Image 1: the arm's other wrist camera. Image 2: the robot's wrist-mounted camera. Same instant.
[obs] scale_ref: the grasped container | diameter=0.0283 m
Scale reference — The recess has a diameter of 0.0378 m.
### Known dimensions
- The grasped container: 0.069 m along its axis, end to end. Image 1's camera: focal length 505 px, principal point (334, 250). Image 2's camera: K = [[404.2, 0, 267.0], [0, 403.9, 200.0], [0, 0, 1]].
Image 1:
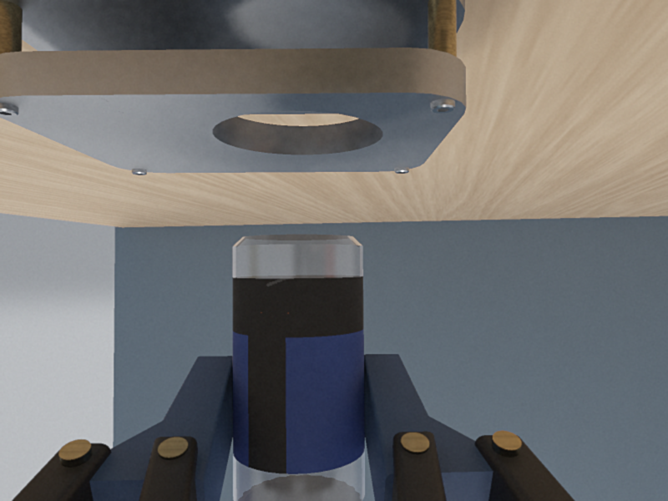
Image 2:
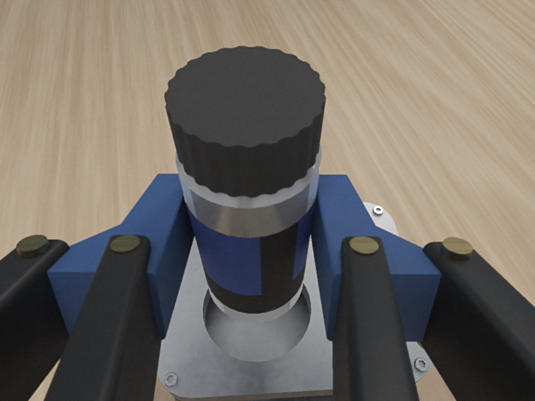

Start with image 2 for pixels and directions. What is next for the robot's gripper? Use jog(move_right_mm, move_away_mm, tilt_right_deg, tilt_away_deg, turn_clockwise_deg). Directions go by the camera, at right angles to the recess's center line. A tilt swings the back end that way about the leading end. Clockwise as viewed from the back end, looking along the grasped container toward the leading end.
jog(0.0, 1.4, 0, 0, 0)

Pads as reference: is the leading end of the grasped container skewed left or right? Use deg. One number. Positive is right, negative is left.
0
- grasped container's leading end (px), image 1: (298, 237)
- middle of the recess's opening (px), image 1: (298, 136)
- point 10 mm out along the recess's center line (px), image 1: (298, 180)
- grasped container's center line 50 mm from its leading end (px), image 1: (299, 467)
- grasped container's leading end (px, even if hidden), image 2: (255, 279)
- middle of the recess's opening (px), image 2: (257, 305)
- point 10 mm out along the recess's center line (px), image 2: (256, 293)
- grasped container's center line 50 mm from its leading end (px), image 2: (249, 167)
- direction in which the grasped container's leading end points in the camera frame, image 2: [0.00, 0.61, 0.79]
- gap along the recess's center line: 23 mm
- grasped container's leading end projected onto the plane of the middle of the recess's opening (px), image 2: (257, 309)
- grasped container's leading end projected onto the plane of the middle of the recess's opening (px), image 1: (298, 134)

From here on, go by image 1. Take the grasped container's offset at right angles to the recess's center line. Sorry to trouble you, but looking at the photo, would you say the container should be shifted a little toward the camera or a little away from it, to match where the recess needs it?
away

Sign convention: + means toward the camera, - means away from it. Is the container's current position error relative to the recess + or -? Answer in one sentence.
The error is +.
